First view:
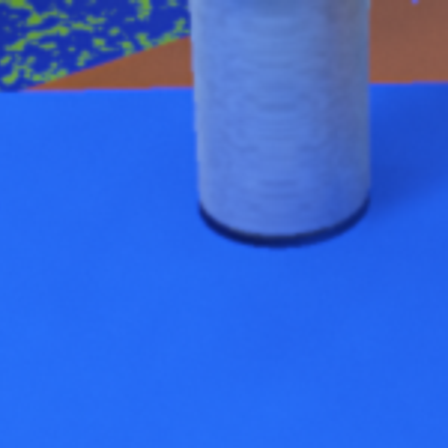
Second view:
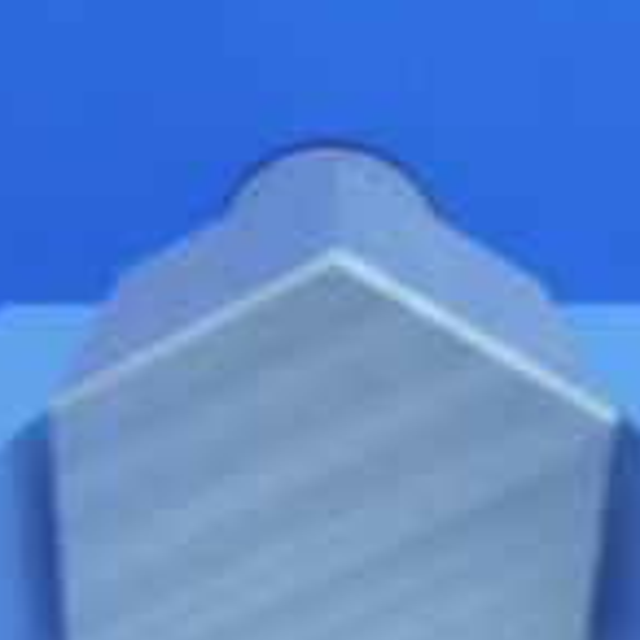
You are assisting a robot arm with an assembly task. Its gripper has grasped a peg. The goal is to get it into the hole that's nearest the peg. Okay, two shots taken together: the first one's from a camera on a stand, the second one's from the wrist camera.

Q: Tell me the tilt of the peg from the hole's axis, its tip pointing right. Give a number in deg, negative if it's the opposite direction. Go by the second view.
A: 0
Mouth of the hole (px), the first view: [283, 202]
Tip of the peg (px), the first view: [283, 201]
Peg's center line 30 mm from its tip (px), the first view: [279, 11]
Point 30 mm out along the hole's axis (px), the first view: [278, 12]
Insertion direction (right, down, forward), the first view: [0.07, 0.73, 0.68]
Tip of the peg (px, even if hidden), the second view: [328, 255]
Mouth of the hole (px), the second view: [328, 254]
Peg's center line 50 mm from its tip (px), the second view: [328, 439]
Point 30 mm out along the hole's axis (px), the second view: [331, 345]
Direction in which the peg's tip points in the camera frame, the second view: [0.00, -0.36, 0.93]
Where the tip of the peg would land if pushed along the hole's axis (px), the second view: [328, 254]
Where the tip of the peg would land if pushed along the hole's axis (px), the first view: [283, 202]
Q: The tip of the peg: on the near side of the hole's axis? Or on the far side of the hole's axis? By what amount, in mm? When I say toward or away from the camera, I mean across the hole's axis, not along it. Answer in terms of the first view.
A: 0.0 mm
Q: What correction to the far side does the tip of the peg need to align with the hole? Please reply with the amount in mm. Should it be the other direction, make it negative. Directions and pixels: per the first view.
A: 0.0
